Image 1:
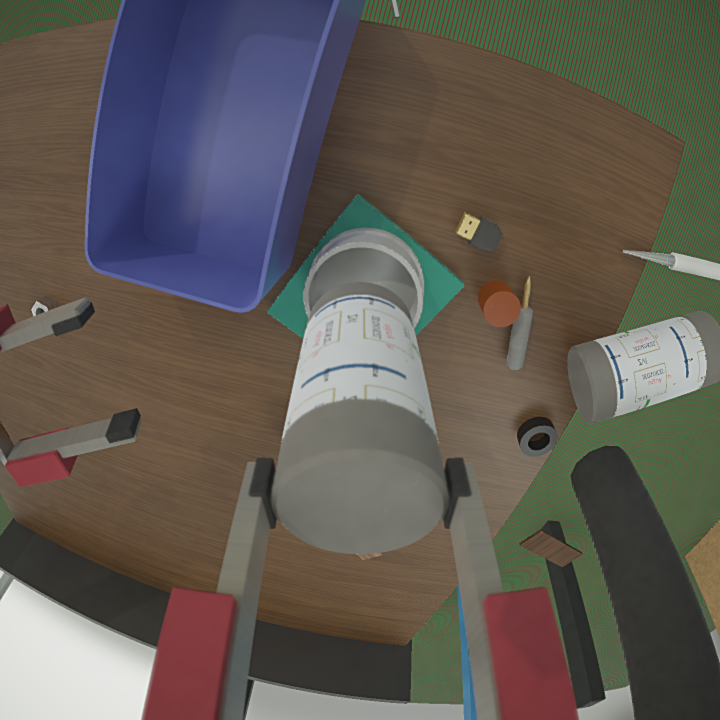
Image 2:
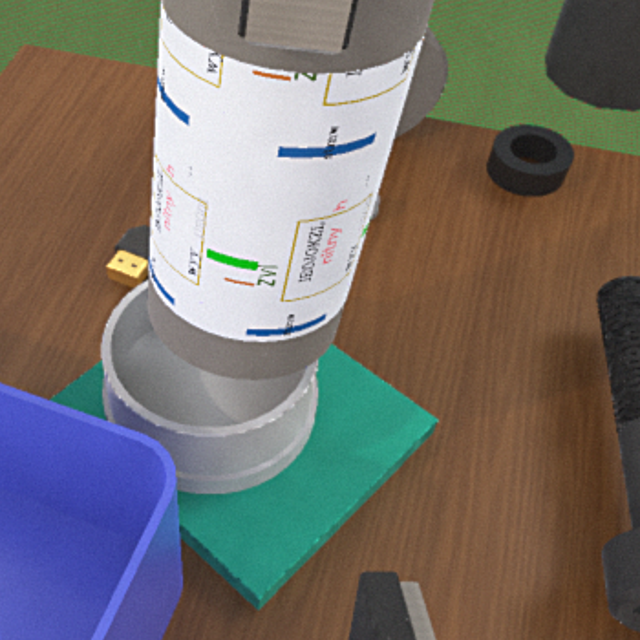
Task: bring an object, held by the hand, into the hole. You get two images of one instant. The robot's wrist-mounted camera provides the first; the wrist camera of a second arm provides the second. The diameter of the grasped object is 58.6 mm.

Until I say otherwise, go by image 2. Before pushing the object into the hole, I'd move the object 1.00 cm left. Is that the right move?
No. Tilt the object's back end 5° left and 5° towards the camera, pivoting on its leading end. Then make that move, and guide it straight in.
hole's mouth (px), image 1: (362, 301)
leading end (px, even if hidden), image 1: (360, 329)
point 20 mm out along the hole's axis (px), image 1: (359, 314)
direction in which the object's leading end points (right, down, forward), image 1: [0.00, -0.55, 0.83]
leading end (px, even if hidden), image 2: (242, 311)
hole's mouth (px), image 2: (209, 343)
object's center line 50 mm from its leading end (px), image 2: (264, 178)
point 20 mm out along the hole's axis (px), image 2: (209, 302)
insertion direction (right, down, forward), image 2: [0.03, 0.60, 0.80]
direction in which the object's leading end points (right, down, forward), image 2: [-0.06, 0.66, 0.75]
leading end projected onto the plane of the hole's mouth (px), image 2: (240, 345)
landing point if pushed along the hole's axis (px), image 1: (362, 316)
